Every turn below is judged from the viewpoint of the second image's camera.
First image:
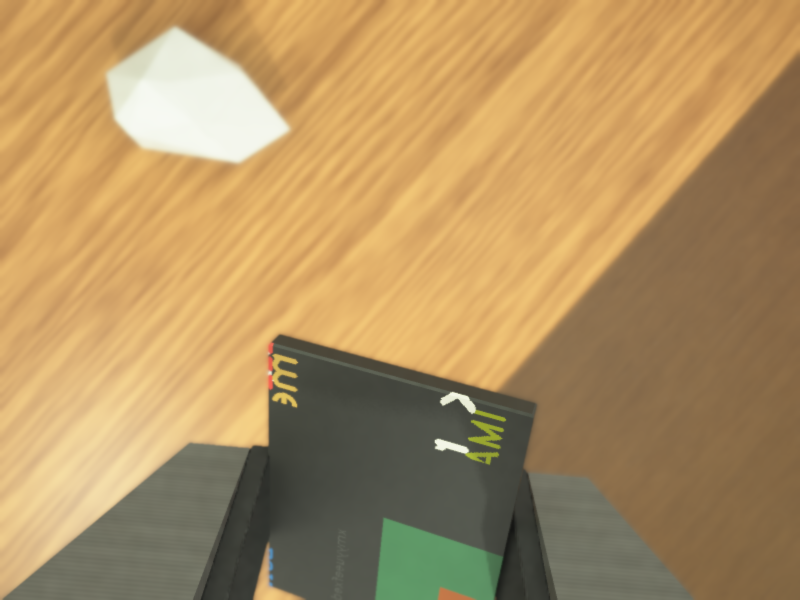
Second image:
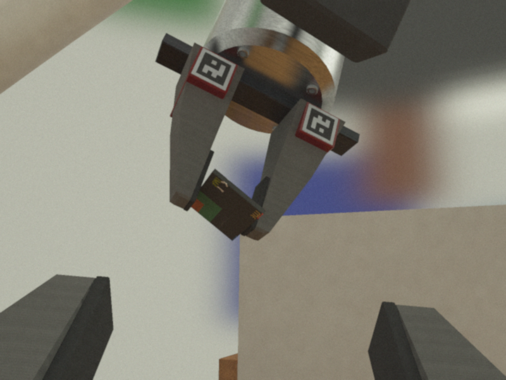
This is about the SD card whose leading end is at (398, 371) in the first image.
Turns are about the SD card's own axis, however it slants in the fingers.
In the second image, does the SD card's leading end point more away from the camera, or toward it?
Toward
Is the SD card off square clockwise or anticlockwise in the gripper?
Clockwise
